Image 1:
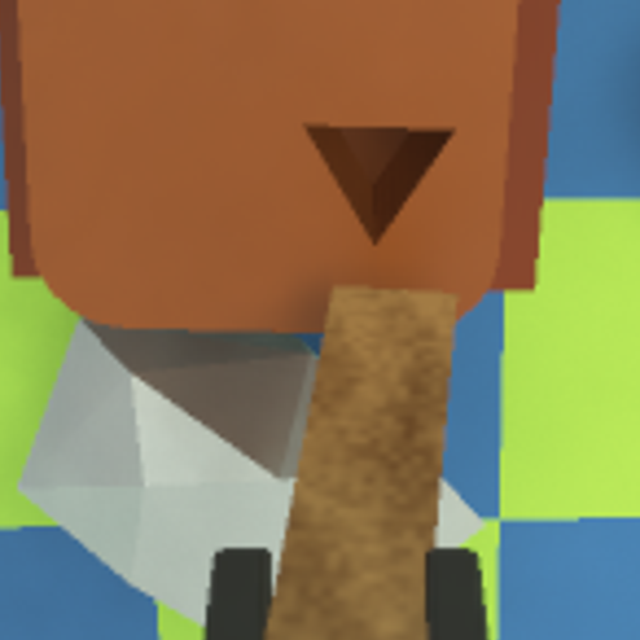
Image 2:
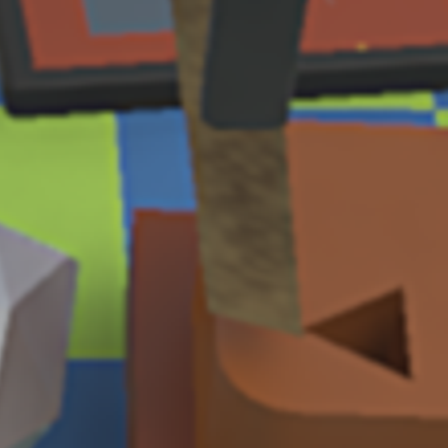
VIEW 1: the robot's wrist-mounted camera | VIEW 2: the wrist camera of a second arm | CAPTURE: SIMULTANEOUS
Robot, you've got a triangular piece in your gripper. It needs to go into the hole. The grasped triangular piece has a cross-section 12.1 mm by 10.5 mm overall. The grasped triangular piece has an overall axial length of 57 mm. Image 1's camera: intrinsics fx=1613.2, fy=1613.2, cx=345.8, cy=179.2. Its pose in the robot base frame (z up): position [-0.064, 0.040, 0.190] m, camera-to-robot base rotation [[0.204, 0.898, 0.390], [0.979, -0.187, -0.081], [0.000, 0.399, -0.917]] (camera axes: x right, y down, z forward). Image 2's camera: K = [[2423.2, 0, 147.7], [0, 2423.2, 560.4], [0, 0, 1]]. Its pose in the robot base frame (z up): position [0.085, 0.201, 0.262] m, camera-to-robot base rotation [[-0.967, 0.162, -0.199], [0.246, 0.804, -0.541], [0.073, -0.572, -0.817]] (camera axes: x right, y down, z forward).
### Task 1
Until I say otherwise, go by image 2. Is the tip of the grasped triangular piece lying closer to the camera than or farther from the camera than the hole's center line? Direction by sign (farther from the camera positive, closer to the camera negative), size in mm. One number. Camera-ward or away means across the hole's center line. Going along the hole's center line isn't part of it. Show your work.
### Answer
Image 2: leading end at (268, 309), hole at (372, 331)
Image 1: leading end at (395, 312), hole at (378, 168)
Let g be the gap along the axis, d the offset away from image 2's camera, and s the offset to the right in image 2
s ≈ -12.4 mm
In image 2 it looks -0.1 mm out along the axis: 0.66 g + 0.75 d + 0.02 s = -0.1
In image 1 it looks 1.1 mm across the axis (right is positive): -0.96 d + 0.28 s = 1.1
Solving: g = 5.6 mm, d = -4.8 mm
Answer: -4.8
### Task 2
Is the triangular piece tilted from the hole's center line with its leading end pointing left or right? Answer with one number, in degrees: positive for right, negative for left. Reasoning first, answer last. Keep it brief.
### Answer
Leading end at (268, 309)
20 mm back along its center line: (256, 177)
If it were straight, that would be at (289, 189)
The difference has a component of 35.8 px left
At about 9.12 px/mm, that's 35.8 / 9.12 = 3.9 mm
Its rear end leans asin(3.9 / 20) = 11° that way, so its leading end points right
Answer: 11
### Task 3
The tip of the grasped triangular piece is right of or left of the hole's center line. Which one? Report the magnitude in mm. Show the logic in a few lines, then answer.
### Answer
Leading end at (268, 309), hole at (372, 331)
Gap along the axis ≈ 5.6 mm
Pushed straight in, it lands at (263, 341)
Its miss has a component of 104.6 px left
Scale that way ≈ 8.45 px/mm
Offset = 104.6 / 8.45 = 12.4 mm
Answer: left, 12.4 mm
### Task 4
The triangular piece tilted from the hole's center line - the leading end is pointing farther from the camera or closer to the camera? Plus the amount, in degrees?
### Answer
closer, 4°
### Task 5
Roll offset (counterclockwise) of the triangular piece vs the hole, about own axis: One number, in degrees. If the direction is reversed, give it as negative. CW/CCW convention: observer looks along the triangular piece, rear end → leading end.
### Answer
2
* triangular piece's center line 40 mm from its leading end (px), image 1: (351, 629)
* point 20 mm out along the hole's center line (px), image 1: (382, 257)
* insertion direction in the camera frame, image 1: [0.00, -0.40, 0.92]
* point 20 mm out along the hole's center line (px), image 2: (398, 215)
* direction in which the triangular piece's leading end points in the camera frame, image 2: [0.11, 0.65, 0.75]
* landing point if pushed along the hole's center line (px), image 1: (394, 286)
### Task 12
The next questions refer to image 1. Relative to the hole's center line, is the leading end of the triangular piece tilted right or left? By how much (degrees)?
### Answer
right, 7°
